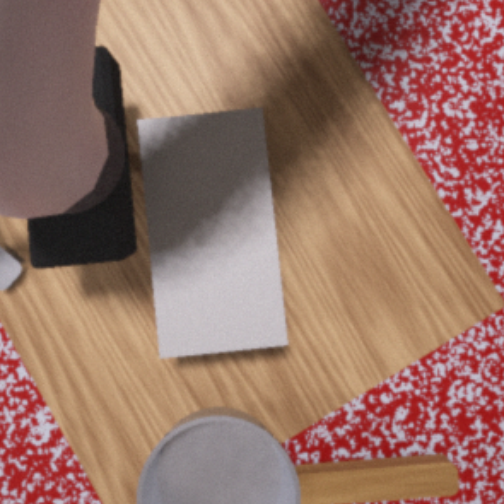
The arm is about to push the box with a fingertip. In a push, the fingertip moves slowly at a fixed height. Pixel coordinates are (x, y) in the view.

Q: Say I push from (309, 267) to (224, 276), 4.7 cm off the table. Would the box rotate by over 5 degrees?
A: Yes

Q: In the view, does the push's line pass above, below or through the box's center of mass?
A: Below it

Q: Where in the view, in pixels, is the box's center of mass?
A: (212, 228)
